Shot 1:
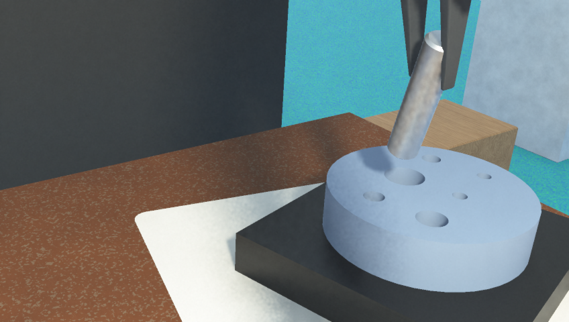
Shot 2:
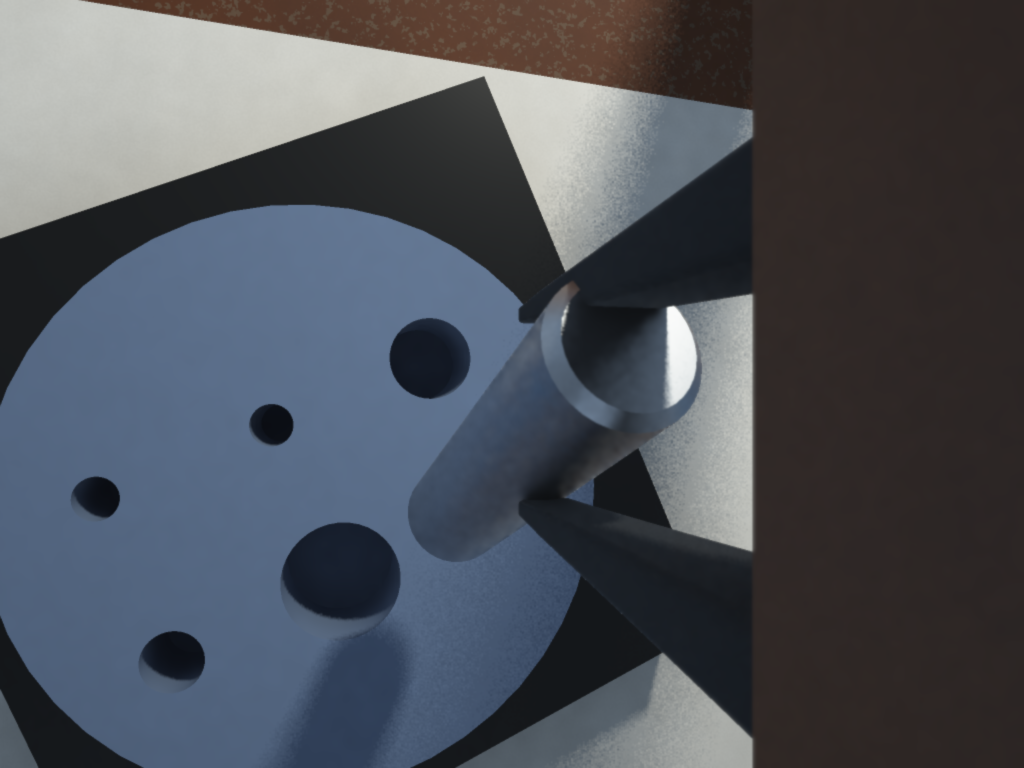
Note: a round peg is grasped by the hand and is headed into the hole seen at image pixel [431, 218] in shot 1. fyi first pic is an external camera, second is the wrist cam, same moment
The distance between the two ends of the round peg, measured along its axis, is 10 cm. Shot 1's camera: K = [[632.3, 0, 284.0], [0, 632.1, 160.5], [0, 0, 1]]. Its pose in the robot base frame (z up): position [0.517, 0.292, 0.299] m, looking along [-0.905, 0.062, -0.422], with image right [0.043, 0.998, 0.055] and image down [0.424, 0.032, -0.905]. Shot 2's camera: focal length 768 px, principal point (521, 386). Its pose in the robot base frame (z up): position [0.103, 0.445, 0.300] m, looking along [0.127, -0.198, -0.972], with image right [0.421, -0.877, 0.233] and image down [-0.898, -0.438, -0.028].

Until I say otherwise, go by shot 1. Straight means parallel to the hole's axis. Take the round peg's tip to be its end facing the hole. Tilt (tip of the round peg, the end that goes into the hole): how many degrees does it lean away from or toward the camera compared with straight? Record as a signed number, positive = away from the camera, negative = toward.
19°
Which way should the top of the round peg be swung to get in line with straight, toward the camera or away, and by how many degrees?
Away from the camera, 19°
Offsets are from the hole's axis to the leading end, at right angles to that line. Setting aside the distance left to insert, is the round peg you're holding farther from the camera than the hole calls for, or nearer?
Farther
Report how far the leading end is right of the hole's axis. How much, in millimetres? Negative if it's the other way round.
-28.8
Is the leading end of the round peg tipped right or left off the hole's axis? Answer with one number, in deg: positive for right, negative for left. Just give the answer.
-10
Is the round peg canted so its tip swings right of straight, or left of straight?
Left
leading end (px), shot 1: (402, 150)
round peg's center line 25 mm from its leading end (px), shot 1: (411, 125)
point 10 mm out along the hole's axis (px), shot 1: (433, 206)
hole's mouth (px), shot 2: (430, 358)
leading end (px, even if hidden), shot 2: (453, 515)
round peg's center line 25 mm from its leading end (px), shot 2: (480, 488)
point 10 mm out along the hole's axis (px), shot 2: (434, 356)
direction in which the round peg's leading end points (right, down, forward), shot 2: [-0.31, 0.37, 0.87]
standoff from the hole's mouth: 37.2 mm
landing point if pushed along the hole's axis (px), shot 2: (435, 497)
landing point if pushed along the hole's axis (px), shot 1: (395, 194)
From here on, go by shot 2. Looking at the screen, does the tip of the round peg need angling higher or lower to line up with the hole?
Higher
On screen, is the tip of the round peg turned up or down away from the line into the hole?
down
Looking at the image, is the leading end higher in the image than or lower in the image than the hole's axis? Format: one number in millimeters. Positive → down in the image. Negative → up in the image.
+40.8
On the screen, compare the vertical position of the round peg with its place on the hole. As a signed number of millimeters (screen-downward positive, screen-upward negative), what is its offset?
+40.8 mm
